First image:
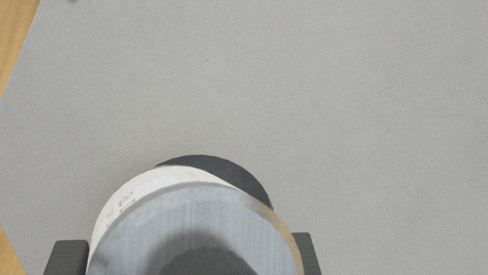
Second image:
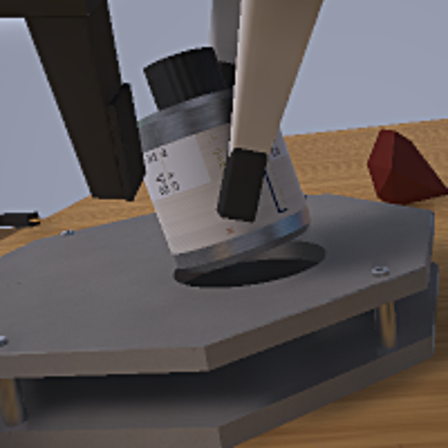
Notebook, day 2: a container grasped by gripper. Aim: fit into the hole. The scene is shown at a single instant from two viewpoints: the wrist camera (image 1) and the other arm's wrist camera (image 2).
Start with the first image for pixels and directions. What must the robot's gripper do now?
Swing the container's rear end 9° left and 10° away from the camera, pivoting on its leading end. Move the container 6.4 mm right. Then guide it straight in.
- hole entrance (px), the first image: (197, 232)
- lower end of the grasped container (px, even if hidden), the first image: (171, 238)
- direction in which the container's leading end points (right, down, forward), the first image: [-0.29, -0.04, 0.96]
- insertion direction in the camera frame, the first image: [-0.14, -0.22, 0.97]
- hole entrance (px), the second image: (250, 261)
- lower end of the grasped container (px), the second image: (247, 249)
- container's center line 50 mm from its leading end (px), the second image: (180, 63)
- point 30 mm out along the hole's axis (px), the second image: (234, 152)
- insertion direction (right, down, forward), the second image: [0.11, 0.97, 0.23]
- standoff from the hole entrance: 5.2 mm
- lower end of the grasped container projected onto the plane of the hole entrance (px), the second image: (250, 268)
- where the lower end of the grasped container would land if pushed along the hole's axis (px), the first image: (171, 229)
